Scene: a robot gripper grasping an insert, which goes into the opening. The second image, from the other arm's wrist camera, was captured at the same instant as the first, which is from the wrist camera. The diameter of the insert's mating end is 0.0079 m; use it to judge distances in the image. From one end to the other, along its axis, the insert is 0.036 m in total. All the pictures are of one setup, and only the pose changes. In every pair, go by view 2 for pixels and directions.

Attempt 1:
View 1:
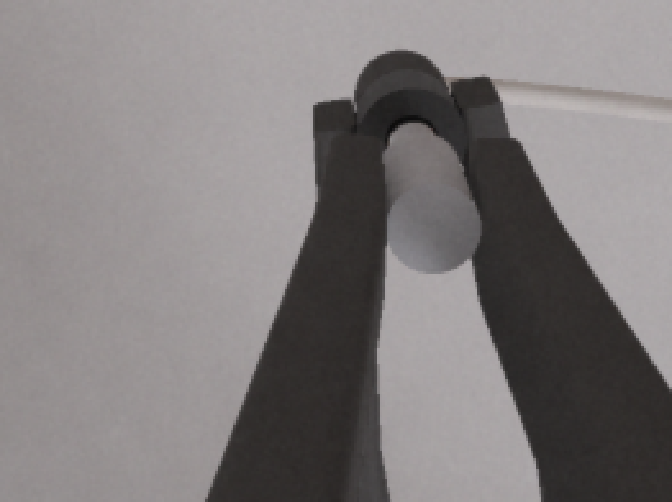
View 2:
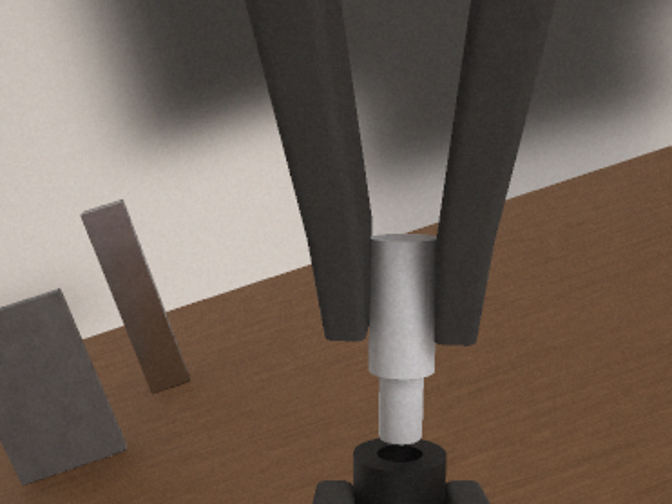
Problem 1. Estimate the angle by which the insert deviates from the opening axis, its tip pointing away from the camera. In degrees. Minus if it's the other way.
0.0

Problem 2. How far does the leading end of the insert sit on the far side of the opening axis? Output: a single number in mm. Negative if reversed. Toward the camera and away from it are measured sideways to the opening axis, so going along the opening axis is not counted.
0.0

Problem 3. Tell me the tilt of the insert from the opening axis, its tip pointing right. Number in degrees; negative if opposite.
0.0
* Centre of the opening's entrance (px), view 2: (399, 453)
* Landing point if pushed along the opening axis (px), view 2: (399, 453)

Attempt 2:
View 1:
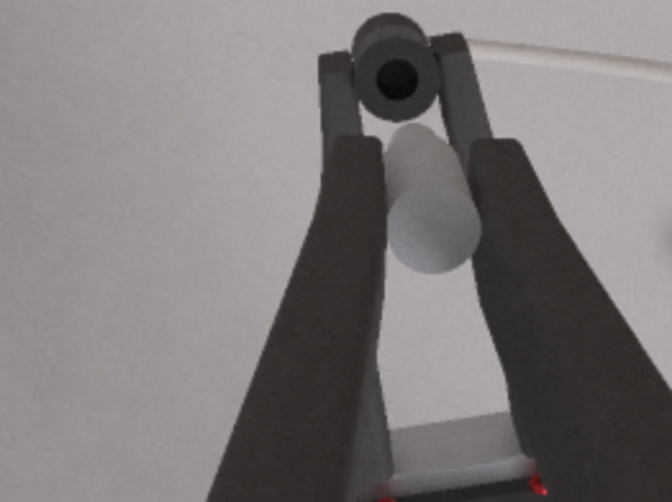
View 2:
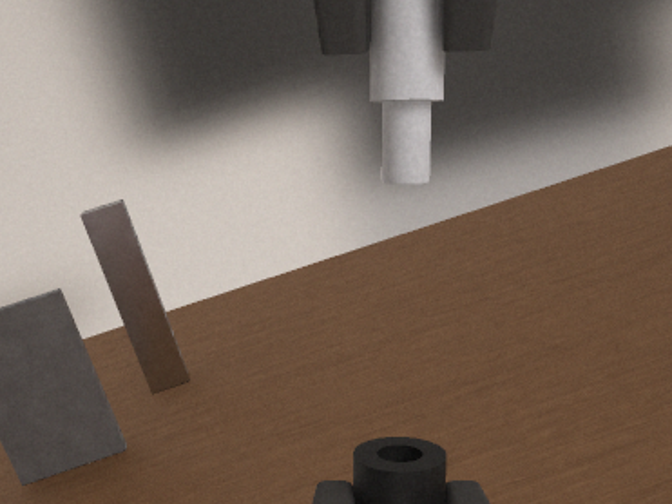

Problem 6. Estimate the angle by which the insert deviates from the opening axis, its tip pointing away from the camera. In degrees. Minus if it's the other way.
0.0

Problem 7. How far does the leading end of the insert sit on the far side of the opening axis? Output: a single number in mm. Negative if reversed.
0.2

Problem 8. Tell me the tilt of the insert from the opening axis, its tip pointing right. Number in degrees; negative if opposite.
0.3
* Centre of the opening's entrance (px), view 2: (399, 453)
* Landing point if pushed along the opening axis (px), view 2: (399, 452)

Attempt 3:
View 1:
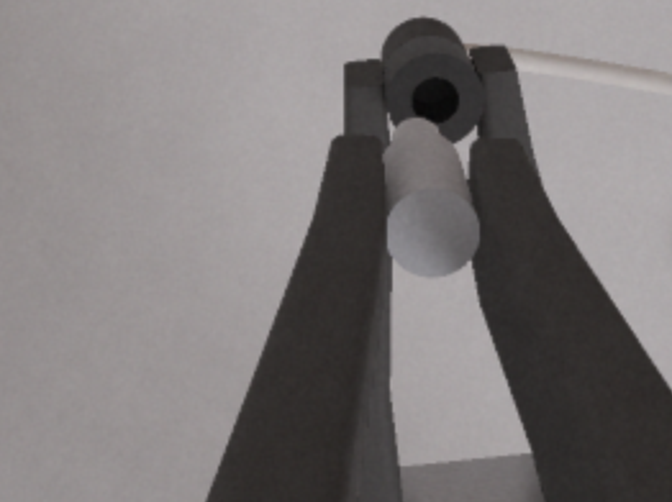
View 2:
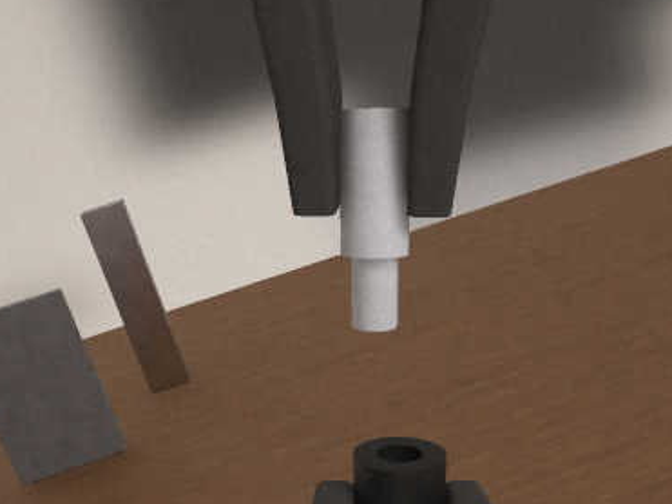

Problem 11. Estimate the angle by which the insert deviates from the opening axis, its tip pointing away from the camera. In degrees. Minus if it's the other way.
0.0

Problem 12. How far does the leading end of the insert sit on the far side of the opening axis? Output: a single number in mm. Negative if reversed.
0.4

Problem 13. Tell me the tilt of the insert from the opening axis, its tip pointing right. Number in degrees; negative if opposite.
0.5
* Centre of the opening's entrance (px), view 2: (399, 453)
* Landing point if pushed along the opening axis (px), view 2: (373, 452)
